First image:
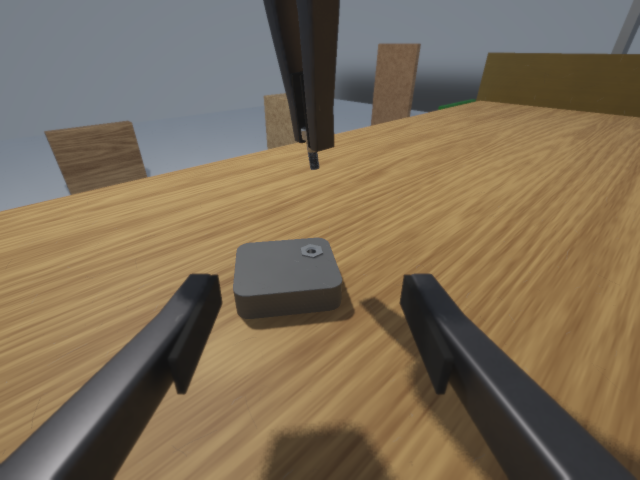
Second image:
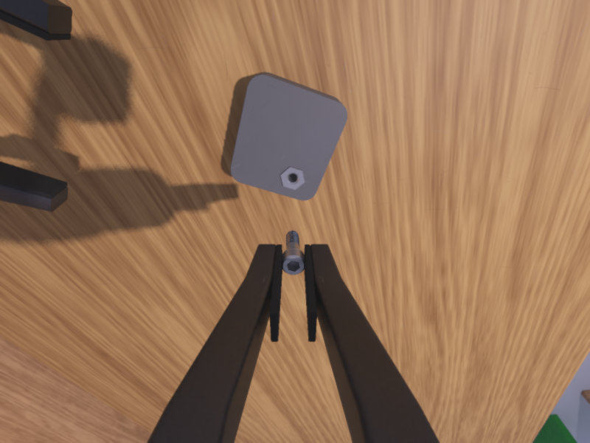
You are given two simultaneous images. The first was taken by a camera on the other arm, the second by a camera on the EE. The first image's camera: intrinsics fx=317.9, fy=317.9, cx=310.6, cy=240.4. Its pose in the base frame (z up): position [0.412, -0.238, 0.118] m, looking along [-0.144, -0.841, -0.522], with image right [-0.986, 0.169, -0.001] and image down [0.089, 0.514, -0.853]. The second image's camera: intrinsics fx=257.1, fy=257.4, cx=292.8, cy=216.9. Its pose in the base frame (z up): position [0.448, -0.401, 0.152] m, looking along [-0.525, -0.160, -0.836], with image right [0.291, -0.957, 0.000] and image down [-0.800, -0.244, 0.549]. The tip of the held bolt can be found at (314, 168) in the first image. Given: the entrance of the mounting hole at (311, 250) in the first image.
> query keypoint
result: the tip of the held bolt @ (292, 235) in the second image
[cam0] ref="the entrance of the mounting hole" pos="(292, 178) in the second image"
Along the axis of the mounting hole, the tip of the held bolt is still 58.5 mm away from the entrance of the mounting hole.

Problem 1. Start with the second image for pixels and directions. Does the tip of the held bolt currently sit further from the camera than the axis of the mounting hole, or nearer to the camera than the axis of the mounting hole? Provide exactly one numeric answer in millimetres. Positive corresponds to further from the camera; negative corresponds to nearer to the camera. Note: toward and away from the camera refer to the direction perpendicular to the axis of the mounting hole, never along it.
2
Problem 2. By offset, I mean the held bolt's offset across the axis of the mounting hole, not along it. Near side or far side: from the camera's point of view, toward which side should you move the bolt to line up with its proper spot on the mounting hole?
Near side
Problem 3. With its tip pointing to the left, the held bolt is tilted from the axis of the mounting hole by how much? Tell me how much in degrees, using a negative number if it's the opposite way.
1.1
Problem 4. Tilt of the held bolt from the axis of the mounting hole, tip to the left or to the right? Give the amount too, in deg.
Left, 1.1°
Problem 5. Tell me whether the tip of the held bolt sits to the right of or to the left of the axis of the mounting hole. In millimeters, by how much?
0 mm
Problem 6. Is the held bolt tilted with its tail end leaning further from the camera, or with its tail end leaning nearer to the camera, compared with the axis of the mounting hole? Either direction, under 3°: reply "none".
Nearer
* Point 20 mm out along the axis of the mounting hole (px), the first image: (311, 225)
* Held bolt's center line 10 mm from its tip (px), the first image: (312, 152)
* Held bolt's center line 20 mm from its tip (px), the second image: (293, 259)
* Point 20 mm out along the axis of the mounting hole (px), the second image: (292, 193)
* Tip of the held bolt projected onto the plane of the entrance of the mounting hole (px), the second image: (292, 181)
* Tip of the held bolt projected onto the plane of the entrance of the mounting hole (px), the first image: (314, 249)
